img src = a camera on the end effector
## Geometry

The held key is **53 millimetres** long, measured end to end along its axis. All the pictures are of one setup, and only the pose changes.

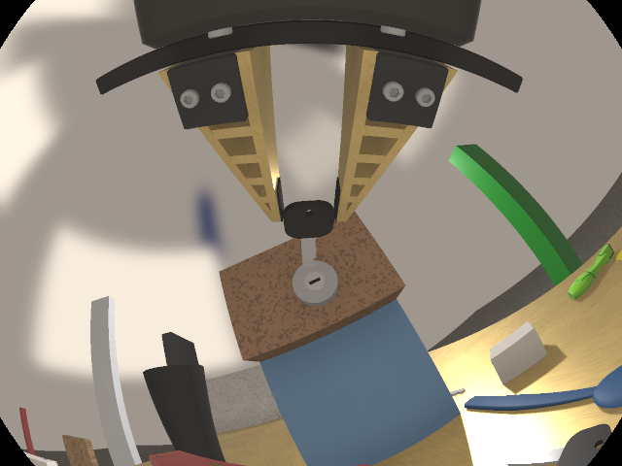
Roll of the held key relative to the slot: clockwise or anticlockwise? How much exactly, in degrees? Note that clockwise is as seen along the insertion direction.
18 degrees clockwise
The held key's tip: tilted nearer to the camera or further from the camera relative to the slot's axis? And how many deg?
0 degrees
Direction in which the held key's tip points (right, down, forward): [0.00, 0.59, 0.81]
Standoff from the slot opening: 25.1 mm

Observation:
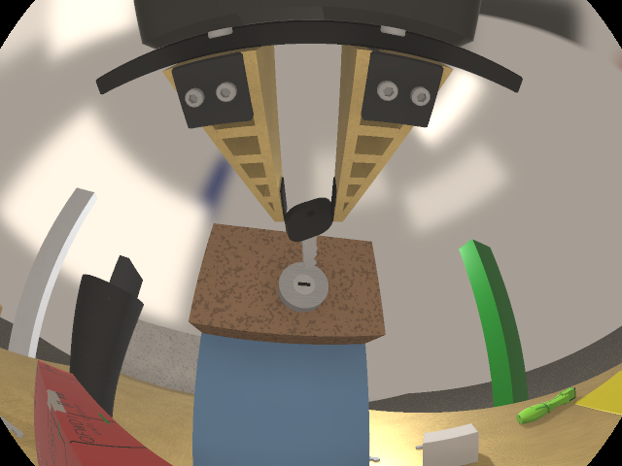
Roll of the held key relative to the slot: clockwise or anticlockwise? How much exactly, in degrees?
24 degrees anticlockwise
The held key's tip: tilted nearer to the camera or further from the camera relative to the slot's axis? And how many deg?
4 degrees further
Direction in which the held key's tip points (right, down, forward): [0.00, 0.59, 0.81]
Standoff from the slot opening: 12.9 mm

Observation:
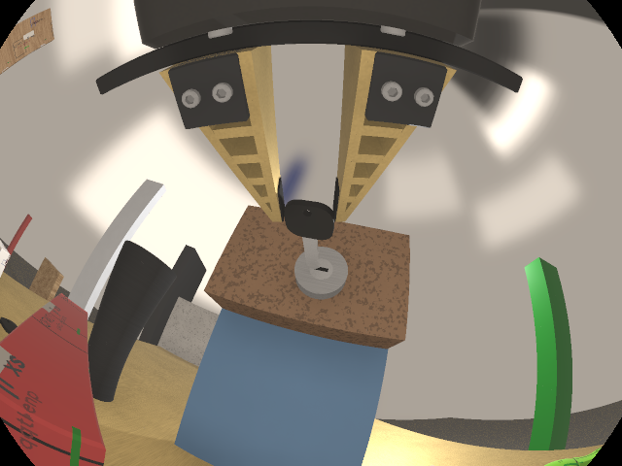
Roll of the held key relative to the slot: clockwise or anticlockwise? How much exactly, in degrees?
0 degrees
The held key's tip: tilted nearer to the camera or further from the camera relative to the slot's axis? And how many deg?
0 degrees
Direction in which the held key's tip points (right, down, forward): [0.06, 0.60, 0.79]
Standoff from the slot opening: 0.2 mm

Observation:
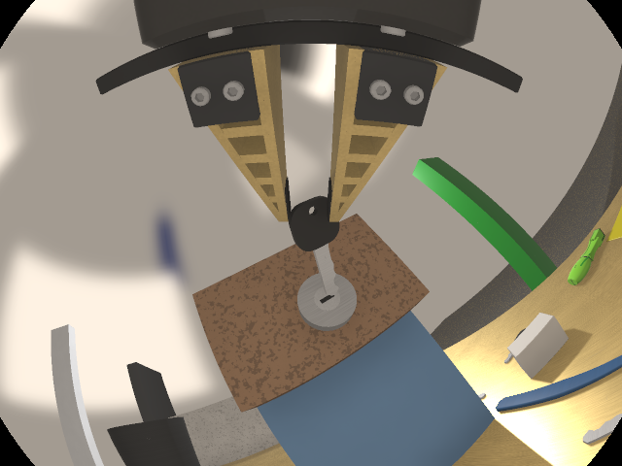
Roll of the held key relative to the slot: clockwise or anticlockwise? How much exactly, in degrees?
0 degrees
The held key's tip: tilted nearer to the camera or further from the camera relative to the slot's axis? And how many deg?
21 degrees nearer
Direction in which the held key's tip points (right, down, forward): [0.23, 0.86, 0.46]
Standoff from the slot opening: 0.6 mm
